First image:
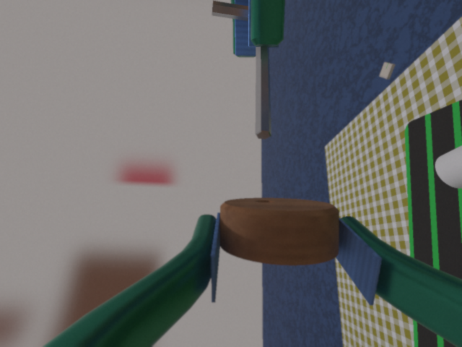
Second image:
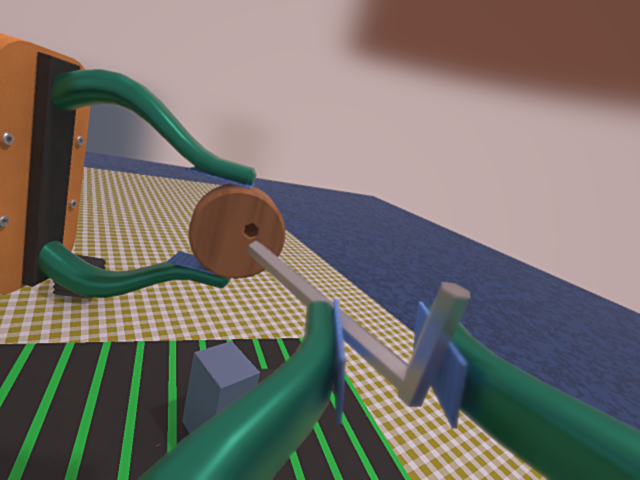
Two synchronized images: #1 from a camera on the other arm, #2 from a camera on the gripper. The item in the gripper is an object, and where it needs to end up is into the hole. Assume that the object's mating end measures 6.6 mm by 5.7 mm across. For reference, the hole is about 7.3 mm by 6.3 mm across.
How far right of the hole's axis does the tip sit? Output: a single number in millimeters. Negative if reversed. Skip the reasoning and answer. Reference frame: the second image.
-0.8
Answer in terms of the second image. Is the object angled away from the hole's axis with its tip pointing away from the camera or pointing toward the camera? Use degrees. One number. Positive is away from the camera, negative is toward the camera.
-14.5
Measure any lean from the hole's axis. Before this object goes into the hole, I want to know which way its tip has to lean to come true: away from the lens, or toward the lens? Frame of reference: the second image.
Away from the lens
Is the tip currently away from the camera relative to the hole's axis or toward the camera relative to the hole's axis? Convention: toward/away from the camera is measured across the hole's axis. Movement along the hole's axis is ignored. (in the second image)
Toward
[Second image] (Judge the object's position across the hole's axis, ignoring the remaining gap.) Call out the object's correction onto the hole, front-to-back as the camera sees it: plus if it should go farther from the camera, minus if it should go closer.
+1.8 mm
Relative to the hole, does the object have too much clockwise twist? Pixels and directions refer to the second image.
No.
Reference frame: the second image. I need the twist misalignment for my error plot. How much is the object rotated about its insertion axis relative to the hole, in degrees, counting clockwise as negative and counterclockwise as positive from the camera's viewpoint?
6.6°
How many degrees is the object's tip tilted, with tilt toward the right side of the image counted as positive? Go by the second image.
-20.6°
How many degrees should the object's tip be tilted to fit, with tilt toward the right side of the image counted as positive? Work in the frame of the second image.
20.6°
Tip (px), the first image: (263, 135)
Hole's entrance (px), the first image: (264, 201)
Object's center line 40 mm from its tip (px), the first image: (262, 64)
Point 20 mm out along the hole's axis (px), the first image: (265, 152)
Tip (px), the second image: (254, 247)
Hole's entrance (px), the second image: (251, 230)
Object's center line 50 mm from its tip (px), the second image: (340, 322)
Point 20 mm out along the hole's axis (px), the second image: (255, 245)
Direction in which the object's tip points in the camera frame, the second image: [-0.62, -0.41, 0.67]
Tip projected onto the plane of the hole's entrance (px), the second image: (248, 227)
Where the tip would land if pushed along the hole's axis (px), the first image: (262, 201)
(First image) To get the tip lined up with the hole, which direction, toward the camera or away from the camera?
Away
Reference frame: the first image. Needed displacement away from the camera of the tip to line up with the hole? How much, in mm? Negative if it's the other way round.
1.7
